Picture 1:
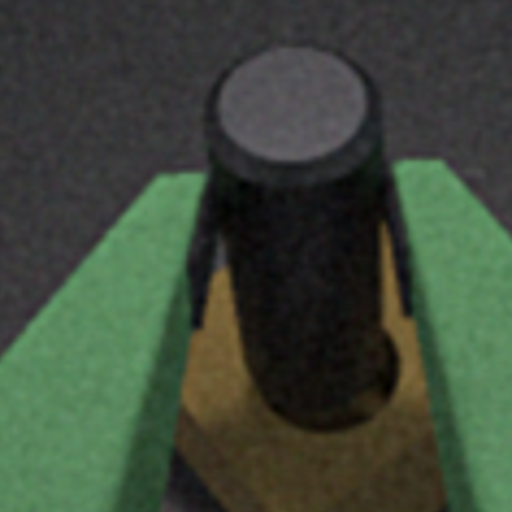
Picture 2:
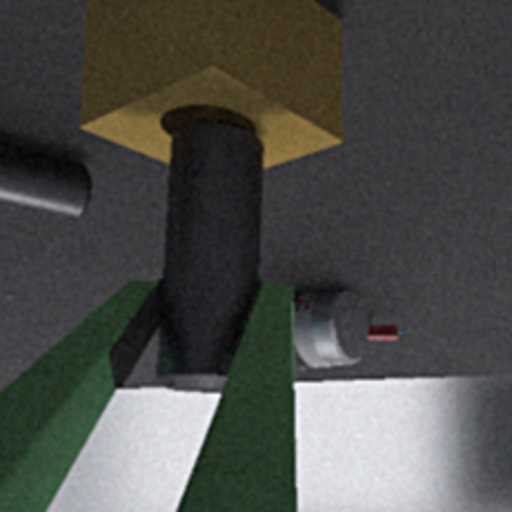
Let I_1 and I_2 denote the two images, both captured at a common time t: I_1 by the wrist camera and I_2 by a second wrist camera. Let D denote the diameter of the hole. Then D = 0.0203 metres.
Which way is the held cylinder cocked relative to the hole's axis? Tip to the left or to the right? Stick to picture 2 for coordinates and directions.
Right
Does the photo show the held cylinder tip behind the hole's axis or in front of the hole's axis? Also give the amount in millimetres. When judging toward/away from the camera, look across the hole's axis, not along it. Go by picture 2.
Behind, 1.2 mm
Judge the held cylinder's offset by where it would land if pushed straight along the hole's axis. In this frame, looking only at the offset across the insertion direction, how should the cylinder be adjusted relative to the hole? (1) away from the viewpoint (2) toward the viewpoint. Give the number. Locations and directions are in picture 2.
2
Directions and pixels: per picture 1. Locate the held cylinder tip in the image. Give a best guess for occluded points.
[314, 354]
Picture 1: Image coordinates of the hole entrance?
[328, 367]
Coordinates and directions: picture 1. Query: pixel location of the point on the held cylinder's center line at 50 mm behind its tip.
[295, 132]
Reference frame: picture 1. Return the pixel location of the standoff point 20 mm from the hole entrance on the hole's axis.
[318, 292]
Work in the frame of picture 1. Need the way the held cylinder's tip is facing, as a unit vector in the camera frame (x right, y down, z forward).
[0.02, 0.58, 0.81]
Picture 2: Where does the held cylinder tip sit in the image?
[218, 135]
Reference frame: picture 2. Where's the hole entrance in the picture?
[208, 127]
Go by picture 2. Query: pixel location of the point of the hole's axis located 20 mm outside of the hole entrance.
[206, 216]
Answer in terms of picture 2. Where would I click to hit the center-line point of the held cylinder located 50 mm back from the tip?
[206, 364]
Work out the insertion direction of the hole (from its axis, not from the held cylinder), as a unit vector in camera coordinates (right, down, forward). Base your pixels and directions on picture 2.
[-0.02, -0.98, 0.17]
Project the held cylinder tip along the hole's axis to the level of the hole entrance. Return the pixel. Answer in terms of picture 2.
[219, 130]
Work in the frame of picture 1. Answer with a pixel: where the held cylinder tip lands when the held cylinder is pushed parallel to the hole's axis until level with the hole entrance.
[314, 358]
